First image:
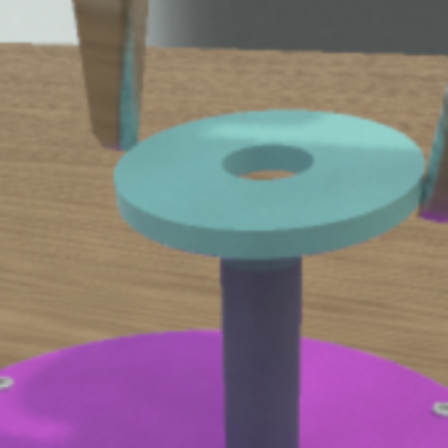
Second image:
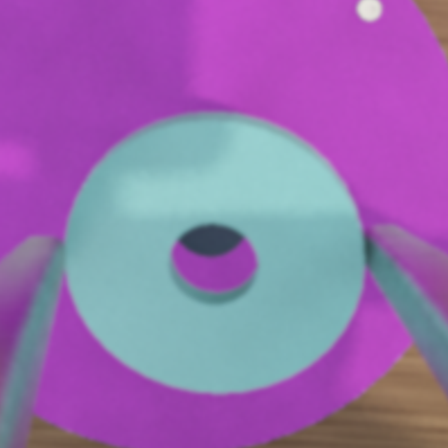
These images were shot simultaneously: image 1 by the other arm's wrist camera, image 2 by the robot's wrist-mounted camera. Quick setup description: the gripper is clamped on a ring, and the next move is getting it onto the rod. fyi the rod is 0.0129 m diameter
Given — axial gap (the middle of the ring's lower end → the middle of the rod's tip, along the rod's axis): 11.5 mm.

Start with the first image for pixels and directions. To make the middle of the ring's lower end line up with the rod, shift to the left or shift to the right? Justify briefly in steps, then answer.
Leading end at (268, 188), rod at (261, 256)
Gap along the axis ≈ 11.5 mm
Pushed straight on, it lands at (268, 261)
Its miss has a component of 7.1 px to the right
Scale that way ≈ 6.47 px/mm
Offset = 7.1 / 6.47 = 1.1 mm
Final answer: left
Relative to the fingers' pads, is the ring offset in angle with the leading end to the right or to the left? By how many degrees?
8° right
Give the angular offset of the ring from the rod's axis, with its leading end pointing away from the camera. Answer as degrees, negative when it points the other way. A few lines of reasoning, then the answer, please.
If it were straight, the ring would be seen about 74° from end-on
It's seen about 66° from end-on
Its tail end leans 74 - 66 = 8° nearer to the camera, so its leading end points further from the camera
Final answer: +8
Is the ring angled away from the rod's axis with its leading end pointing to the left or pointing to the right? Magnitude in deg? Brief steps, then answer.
Leading end at (268, 188)
10 mm back along its center line: (266, 122)
If it were straight, that would be at (268, 120)
The difference has a component of 2.3 px to the left
At about 7.06 px/mm, that's 2.3 / 7.06 = 0.3 mm
Its tail end leans asin(0.3 / 10) = 2° that way, so its leading end points to the right
Final answer: 2° right
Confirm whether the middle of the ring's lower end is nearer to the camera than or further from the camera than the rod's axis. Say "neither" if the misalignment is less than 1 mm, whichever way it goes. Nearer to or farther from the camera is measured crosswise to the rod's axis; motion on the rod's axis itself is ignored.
nearer
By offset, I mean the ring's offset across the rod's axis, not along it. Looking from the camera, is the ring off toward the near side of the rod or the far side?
Near side
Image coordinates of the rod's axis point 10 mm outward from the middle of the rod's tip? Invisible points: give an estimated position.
(261, 193)
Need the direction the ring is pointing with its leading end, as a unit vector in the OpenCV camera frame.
[0.06, 0.83, 0.56]
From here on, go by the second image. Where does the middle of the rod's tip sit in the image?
(209, 219)
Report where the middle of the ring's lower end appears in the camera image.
(215, 252)
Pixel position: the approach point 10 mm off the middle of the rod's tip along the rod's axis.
(203, 236)
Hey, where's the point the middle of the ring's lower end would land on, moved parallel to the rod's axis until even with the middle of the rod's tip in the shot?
(220, 231)
